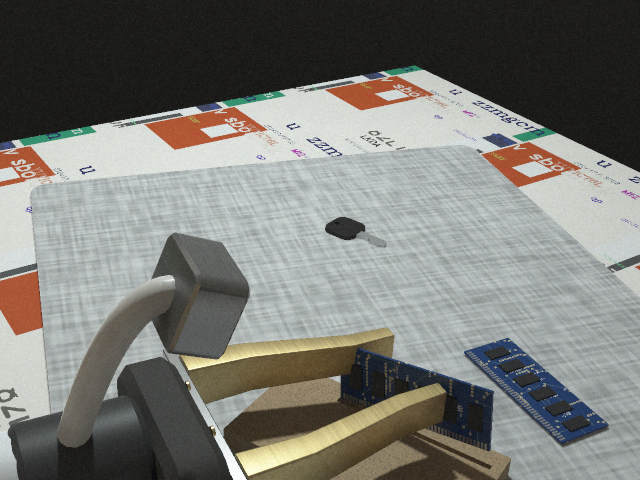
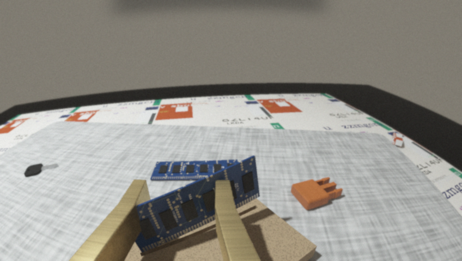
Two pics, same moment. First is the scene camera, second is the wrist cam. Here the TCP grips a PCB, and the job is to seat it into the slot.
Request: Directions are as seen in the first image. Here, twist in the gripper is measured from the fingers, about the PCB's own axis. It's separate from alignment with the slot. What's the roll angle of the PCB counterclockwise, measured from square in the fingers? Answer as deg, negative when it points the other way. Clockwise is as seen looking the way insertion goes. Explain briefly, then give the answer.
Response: Across its bottom, its midline runs from (344, 399) to (485, 449)
Square in the fingers, that would run from (372, 385) to (457, 466)
So it's rolled about 28° counterclockwise
So: 28
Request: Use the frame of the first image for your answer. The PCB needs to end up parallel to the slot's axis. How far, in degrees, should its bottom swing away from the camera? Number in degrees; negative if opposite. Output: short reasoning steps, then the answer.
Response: Bottom at (411, 423)
30 mm back along its center line: (412, 372)
If it were straight, that would be at (417, 377)
The difference has a component of 4.6 px farther from the camera
At about 1.23 px/mm, that's 4.6 / 1.23 = 3.7 mm
Its back end leans asin(3.7 / 30) = 7° that way, so its bottom points closer to the camera
So: 7
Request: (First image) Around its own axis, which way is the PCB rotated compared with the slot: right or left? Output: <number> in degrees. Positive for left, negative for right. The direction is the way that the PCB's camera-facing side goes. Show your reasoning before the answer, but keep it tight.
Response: Across its bottom, its midline runs from (344, 399) to (485, 449)
Matched to the slot, that would run from (342, 401) to (487, 447)
So it's rolled about 3° left
So: 3
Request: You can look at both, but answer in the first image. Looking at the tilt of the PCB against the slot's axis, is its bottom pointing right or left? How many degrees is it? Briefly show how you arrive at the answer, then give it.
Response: Bottom at (411, 423)
30 mm back along its center line: (412, 372)
If it were straight, that would be at (417, 377)
The difference has a component of 5.5 px left
At about 2.0 px/mm, that's 5.5 / 2.0 = 2.8 mm
Its back end leans asin(2.8 / 30) = 5° that way, so its bottom points right
So: Right, 5°
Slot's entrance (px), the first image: (411, 431)
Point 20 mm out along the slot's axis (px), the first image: (414, 402)
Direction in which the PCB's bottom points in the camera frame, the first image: [0.03, 0.93, 0.37]
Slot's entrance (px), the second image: (203, 230)
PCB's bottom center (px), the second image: (203, 224)
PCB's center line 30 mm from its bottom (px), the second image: (192, 189)
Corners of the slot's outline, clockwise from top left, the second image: (140, 252), (254, 205), (257, 207), (142, 256)
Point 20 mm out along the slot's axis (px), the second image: (201, 209)
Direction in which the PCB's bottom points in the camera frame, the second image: [0.15, 0.91, 0.39]
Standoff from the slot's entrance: 6.5 mm
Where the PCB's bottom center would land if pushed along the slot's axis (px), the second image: (204, 231)
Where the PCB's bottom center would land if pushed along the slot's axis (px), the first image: (410, 432)
